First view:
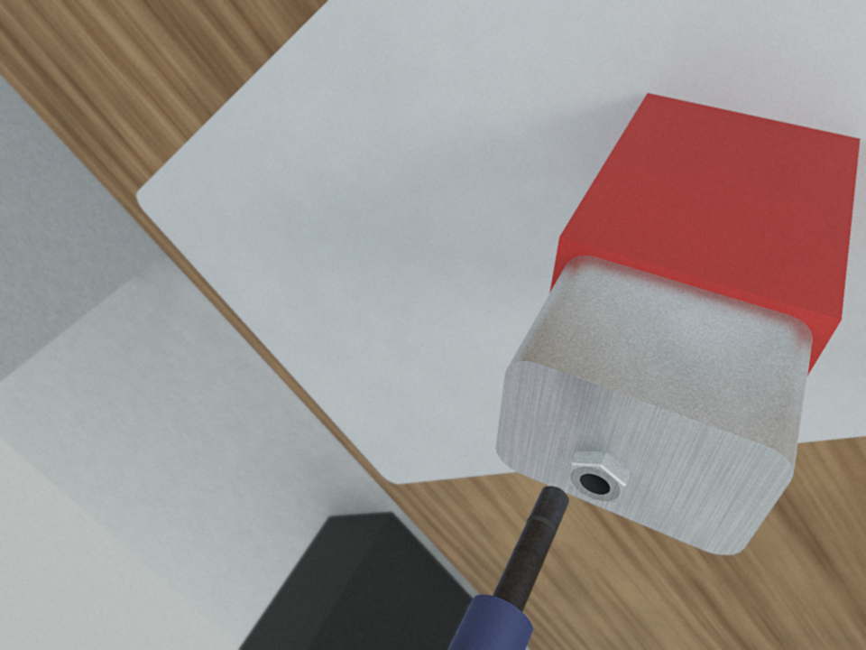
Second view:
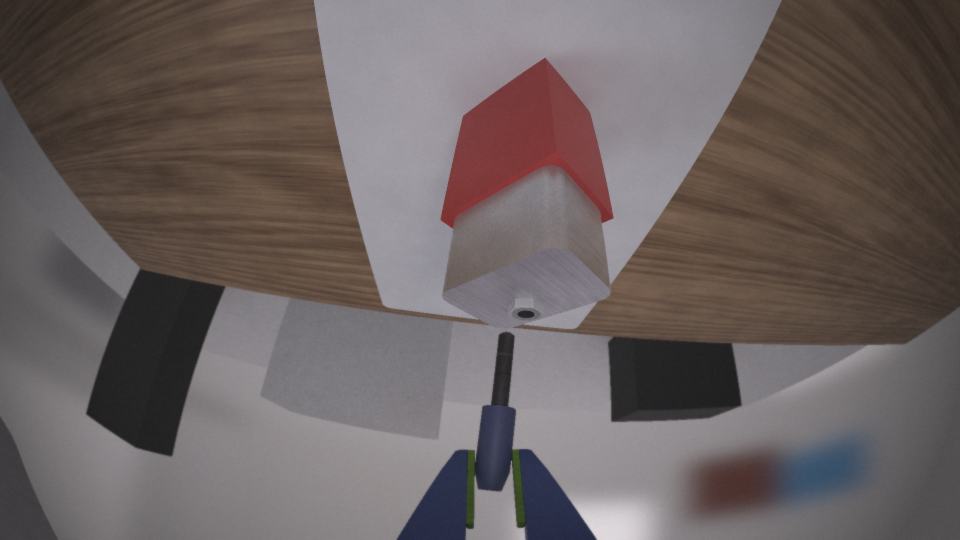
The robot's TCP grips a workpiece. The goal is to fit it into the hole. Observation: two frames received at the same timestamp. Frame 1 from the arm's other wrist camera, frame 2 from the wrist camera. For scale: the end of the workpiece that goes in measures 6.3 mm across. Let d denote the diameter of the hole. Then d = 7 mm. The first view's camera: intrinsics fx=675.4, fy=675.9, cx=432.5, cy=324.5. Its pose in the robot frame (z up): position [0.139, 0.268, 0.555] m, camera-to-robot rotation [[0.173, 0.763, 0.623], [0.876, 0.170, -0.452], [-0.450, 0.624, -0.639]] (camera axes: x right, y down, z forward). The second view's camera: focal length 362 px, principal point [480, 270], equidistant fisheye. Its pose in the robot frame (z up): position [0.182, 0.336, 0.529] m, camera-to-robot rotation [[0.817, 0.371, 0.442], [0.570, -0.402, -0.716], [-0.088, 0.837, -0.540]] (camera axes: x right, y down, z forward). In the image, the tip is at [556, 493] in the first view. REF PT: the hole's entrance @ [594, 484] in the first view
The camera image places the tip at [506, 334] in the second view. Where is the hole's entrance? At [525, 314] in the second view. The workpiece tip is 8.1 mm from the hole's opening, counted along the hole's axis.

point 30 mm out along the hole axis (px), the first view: [549, 603]
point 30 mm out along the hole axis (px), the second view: [523, 387]
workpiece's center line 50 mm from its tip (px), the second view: [492, 463]
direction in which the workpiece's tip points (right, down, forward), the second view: [0.12, -0.82, 0.56]
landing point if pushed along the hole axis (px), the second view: [507, 315]
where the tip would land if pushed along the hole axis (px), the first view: [568, 464]

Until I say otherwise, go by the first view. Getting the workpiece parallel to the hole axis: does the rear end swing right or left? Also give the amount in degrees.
right, 1 deg

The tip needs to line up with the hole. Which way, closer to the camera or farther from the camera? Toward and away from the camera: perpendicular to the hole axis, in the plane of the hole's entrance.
farther

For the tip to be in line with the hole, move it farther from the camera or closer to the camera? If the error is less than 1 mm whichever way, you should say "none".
farther

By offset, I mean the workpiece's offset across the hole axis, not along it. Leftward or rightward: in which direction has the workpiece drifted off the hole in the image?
Leftward

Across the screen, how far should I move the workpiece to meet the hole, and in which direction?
6.8 mm to the right

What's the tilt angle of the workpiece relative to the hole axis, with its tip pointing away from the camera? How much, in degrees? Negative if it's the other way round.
2

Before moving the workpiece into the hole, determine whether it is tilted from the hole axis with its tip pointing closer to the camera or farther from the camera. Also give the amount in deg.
farther, 2 deg

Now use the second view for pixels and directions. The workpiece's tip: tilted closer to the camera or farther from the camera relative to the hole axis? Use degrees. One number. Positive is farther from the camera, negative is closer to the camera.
1

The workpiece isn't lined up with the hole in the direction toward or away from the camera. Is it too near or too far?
Too far

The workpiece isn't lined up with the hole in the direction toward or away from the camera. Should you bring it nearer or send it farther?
Nearer
